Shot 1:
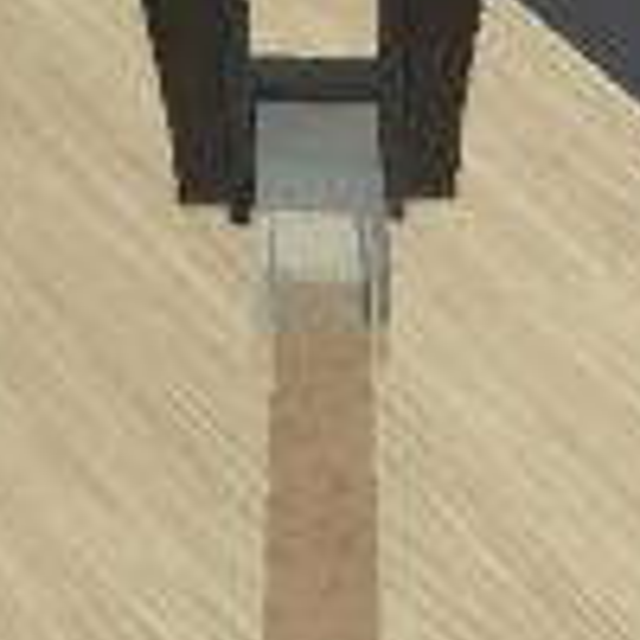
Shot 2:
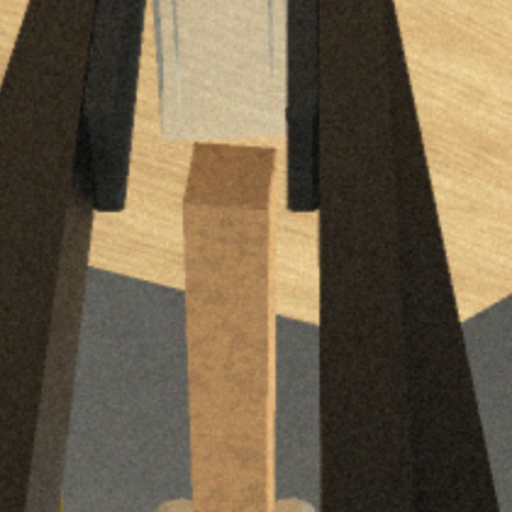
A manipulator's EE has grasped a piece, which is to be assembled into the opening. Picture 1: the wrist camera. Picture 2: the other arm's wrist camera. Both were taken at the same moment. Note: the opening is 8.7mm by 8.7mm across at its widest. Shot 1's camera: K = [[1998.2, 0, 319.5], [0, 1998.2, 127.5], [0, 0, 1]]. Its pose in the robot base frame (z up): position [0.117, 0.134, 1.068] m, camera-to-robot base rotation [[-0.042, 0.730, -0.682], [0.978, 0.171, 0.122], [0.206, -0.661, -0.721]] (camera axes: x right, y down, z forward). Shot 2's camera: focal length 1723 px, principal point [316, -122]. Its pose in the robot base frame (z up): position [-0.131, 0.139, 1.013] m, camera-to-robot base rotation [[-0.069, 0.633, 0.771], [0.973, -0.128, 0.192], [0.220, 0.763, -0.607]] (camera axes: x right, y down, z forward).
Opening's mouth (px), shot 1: [321, 323]
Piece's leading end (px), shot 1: [326, 366]
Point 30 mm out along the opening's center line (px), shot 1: [331, 548]
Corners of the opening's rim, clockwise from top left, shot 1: [274, 281], [372, 283], [367, 364], [270, 362]
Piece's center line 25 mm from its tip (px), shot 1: [327, 579]
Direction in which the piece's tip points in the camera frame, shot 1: [0.00, -0.53, 0.85]
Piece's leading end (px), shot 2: [231, 173]
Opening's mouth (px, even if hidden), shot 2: [226, 96]
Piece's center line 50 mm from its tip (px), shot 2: [234, 485]
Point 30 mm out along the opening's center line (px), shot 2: [235, 319]
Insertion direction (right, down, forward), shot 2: [0.00, -0.84, -0.54]
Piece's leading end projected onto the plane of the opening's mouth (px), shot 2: [228, 106]
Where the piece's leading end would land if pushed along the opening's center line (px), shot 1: [323, 309]
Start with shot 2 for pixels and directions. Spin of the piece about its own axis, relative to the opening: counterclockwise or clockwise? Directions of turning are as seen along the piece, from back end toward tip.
Counterclockwise
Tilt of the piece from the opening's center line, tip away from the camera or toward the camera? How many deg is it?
Toward, 3 degrees
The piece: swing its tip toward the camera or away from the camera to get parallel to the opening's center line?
Away
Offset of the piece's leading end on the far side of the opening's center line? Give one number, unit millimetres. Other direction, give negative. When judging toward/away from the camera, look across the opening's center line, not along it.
-1.5
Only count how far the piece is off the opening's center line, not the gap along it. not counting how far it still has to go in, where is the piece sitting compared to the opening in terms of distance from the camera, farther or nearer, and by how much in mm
nearer, 1.5 mm
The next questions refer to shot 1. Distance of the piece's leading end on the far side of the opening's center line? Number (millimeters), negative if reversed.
-1.4
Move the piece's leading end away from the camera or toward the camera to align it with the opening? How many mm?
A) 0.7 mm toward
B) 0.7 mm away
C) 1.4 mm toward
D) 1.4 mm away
D
